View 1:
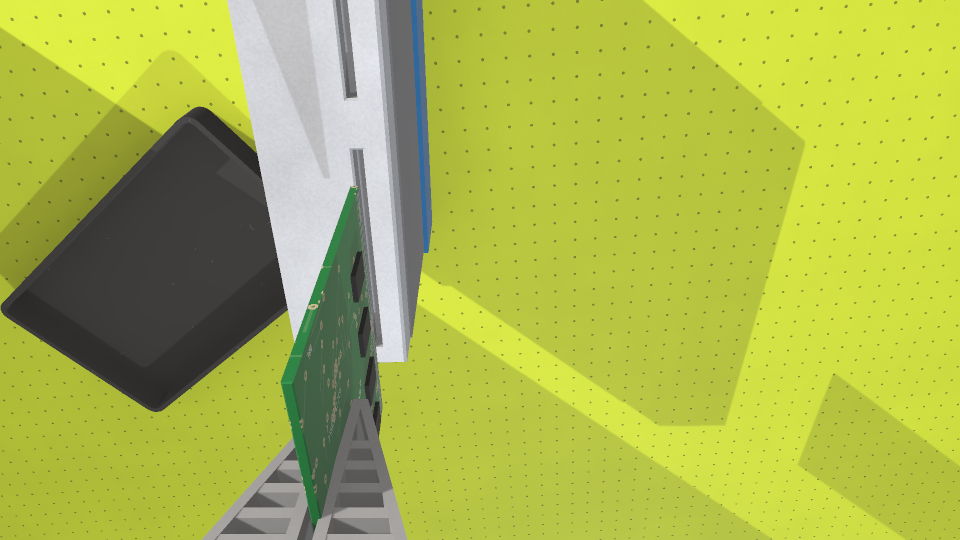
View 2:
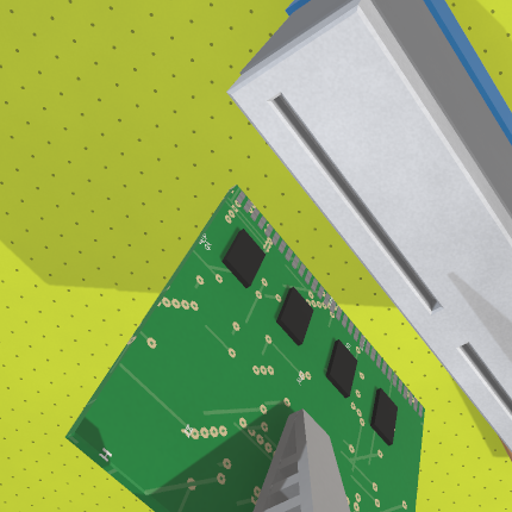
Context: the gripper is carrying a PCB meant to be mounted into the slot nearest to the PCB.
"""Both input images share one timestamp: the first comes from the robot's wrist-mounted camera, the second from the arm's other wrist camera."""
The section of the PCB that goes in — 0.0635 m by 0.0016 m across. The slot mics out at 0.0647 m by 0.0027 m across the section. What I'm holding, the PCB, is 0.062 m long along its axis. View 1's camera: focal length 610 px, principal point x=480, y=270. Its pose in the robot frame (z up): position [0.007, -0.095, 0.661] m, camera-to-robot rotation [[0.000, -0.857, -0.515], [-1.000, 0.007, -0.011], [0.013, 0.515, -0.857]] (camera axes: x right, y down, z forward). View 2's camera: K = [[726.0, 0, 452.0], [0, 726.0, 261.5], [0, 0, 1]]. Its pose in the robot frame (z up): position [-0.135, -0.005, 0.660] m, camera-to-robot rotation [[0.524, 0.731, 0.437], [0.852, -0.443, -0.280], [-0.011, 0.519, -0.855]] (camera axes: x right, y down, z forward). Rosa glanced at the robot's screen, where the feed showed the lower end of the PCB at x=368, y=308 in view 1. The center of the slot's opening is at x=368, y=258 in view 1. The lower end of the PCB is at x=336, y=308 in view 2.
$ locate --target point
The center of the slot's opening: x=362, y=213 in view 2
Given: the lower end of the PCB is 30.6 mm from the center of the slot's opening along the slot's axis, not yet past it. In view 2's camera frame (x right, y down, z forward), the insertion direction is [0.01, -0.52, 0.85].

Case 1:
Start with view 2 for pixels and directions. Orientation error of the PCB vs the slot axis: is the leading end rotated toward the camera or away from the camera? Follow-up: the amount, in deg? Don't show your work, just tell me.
toward, 1 degree

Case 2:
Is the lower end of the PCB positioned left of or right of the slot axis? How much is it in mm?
left, 0.3 mm

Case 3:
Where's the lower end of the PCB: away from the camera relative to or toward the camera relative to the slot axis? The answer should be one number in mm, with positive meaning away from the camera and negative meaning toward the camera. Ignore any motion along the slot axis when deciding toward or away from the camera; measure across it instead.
6.0
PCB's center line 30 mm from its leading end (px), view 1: x=350, y=394
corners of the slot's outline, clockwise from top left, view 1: x=351, y=150, x=362, y=150, x=382, y=347, x=374, y=347
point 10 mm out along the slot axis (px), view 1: x=363, y=276
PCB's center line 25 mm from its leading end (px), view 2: x=312, y=392
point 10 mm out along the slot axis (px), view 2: x=357, y=234
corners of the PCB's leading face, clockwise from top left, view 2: x=234, y=192, x=241, y=188, x=422, y=404, x=416, y=407
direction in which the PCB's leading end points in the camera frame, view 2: [0.03, -0.53, 0.85]
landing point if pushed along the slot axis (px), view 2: x=355, y=234
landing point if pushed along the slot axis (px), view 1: x=384, y=246
